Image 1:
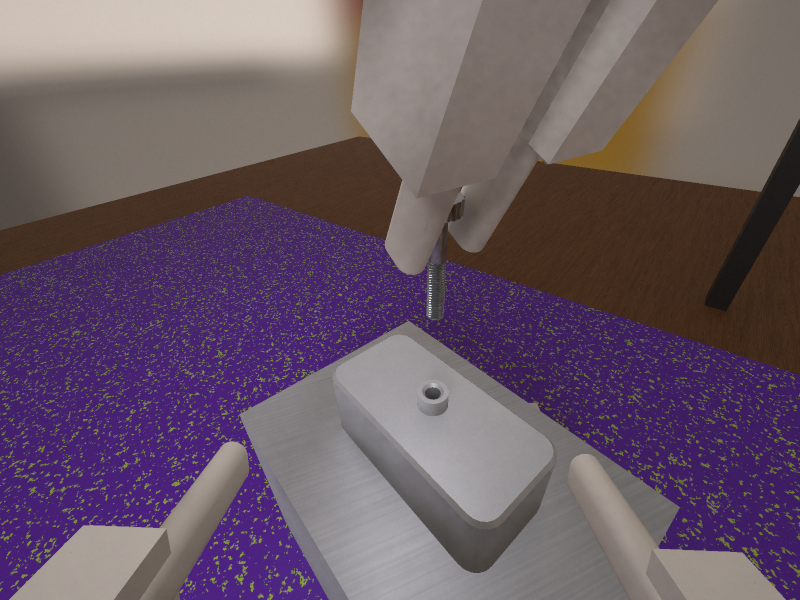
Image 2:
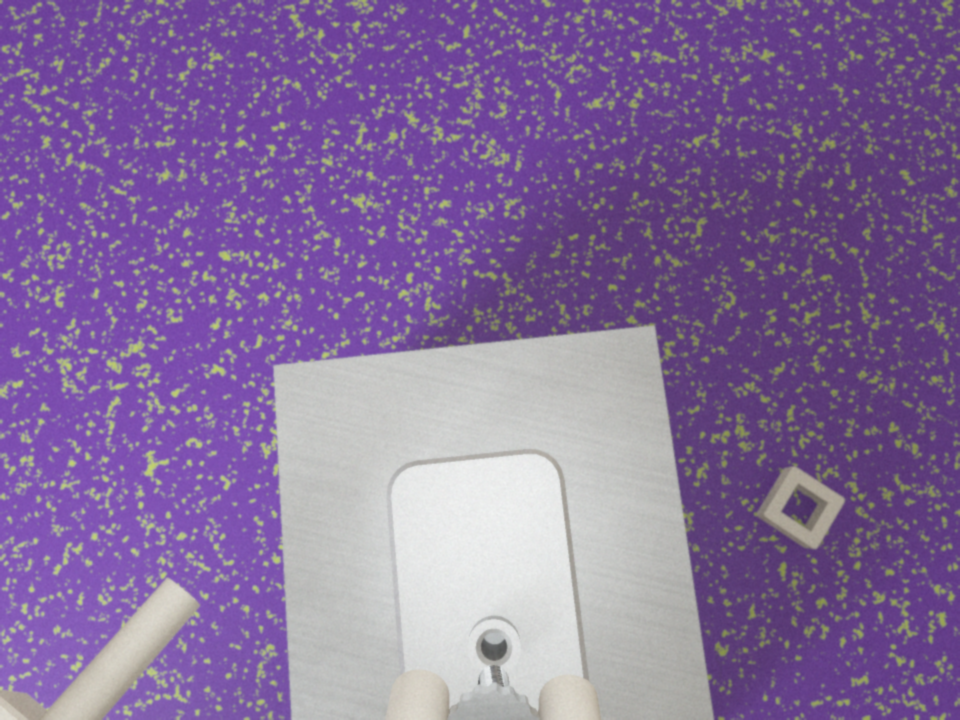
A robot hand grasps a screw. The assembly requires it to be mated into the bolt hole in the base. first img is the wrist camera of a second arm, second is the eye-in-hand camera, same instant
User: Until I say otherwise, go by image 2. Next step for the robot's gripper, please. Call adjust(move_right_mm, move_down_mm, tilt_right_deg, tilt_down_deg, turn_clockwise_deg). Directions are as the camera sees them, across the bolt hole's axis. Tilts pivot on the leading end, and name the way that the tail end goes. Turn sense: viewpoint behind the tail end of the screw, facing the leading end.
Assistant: adjust(-0.1, 0.1, 0, 0, 0)
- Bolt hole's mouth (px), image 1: (432, 391)
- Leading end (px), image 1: (435, 315)
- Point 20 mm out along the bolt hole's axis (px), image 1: (433, 354)
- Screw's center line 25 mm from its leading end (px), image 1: (437, 250)
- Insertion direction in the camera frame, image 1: [0.03, 0.82, 0.57]
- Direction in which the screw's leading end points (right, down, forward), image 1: [0.03, 0.82, 0.57]
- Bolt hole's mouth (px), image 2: (494, 647)
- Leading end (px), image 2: (493, 680)
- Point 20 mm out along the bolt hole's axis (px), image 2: (493, 663)
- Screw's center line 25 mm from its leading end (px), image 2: (493, 714)
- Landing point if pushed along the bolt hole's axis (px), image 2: (494, 647)
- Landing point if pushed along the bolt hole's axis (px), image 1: (433, 391)
